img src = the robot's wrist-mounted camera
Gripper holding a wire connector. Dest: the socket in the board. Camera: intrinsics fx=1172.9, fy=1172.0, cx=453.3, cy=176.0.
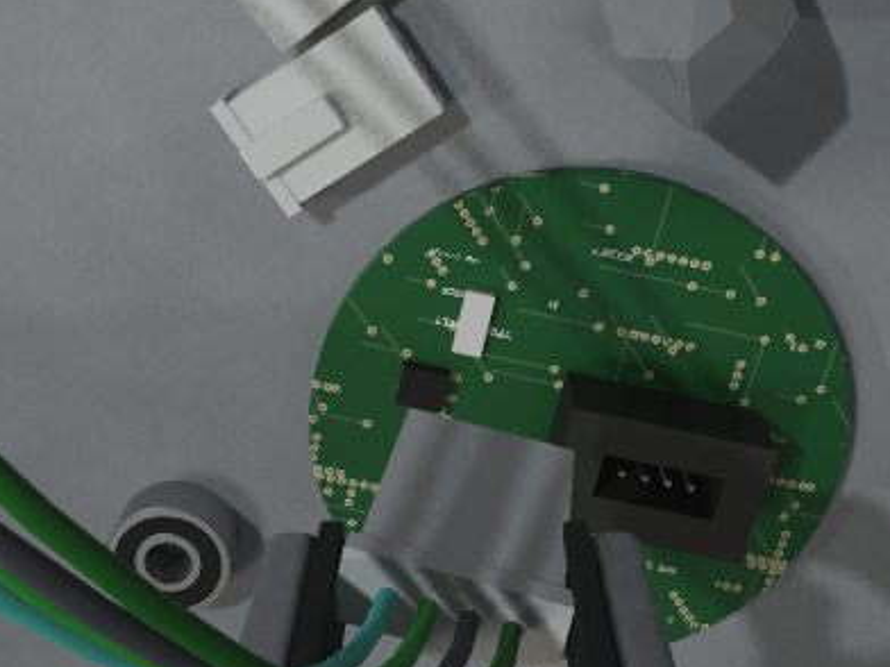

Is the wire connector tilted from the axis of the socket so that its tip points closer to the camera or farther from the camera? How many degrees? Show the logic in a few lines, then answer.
Tip at (485, 454)
20 mm back along its center line: (456, 584)
If it were straight, that would be at (489, 594)
The difference has a component of 14.1 px closer to the camera
At about 11.89 px/mm, that's 14.1 / 11.89 = 1.2 mm
Its back end leans asin(1.2 / 20) = 3° that way, so its tip points farther from the camera
Final answer: 3 deg farther

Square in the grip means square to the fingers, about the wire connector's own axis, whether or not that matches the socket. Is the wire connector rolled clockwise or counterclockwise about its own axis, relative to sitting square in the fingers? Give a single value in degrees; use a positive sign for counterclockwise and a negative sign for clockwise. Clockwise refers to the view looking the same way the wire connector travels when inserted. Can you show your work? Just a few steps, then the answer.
Across its tip, its midline runs from (403, 433) to (567, 476)
Square in the fingers, that would run from (402, 449) to (569, 459)
So it's rolled about 12° clockwise
Final answer: -12

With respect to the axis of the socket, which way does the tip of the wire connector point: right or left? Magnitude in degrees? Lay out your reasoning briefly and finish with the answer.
Tip at (485, 454)
20 mm back along its center line: (456, 584)
If it were straight, that would be at (489, 594)
The difference has a component of 30.3 px left
At about 13.67 px/mm, that's 30.3 / 13.67 = 2.2 mm
Its back end leans asin(2.2 / 20) = 6° that way, so its tip points right
Final answer: 6 deg right

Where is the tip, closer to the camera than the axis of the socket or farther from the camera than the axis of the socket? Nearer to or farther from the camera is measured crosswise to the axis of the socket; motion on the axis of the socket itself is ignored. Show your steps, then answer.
Tip at (485, 454), socket at (658, 487)
Gap along the axis ≈ 35.8 mm
Pushed straight in, it lands at (480, 300)
Its miss has a component of 214.1 px closer to the camera
Scale that way ≈ 7.46 px/mm
Offset = 214.1 / 7.46 = 28.7 mm
Final answer: Closer
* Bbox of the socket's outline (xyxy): [592, 454, 725, 520]
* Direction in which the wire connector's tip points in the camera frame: [0.13, -0.24, 0.96]
